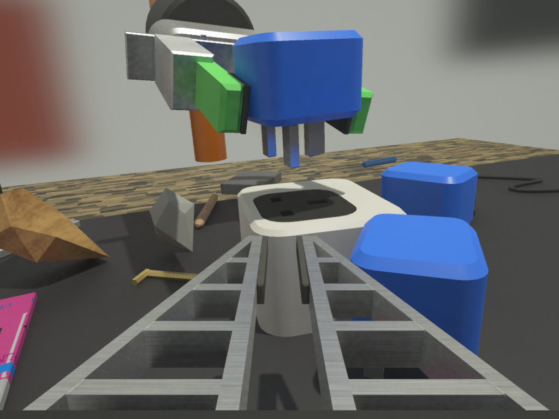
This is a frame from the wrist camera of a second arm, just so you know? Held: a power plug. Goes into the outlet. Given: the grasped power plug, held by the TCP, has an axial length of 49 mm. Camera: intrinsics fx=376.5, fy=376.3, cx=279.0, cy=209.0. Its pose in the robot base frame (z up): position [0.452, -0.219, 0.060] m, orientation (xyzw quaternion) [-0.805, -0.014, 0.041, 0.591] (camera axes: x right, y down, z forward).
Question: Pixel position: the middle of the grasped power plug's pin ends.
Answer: (299,157)
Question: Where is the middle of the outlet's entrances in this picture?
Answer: (301,203)
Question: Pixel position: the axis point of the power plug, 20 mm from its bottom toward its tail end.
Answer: (298,110)
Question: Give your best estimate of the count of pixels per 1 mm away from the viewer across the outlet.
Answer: 0.6
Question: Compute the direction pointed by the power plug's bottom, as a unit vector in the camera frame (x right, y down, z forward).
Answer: [0.05, 0.93, 0.37]
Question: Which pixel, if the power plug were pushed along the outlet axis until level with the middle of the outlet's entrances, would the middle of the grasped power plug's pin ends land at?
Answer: (301,203)
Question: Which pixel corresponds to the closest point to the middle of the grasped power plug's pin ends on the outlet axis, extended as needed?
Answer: (300,157)
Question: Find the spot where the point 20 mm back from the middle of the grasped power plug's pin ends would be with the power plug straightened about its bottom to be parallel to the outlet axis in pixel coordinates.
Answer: (298,110)
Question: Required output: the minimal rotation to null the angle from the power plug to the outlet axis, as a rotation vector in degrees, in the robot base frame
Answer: [-5, 0, 0]
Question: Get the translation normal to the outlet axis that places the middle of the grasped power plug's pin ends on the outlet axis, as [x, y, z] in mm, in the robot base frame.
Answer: [0.2, 0.1, 0.0]
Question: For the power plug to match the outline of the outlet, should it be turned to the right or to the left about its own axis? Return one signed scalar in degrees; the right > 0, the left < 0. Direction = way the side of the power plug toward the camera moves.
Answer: -13
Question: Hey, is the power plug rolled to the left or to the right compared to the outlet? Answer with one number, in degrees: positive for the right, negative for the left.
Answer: +13
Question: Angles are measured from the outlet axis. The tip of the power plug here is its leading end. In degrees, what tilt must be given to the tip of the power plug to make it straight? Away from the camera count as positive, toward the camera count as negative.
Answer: -5°
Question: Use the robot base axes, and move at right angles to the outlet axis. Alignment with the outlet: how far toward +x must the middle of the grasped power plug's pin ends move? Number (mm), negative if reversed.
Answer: +0.2
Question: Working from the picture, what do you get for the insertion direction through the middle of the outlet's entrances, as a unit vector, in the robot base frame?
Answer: [0.00, 0.00, -1.00]
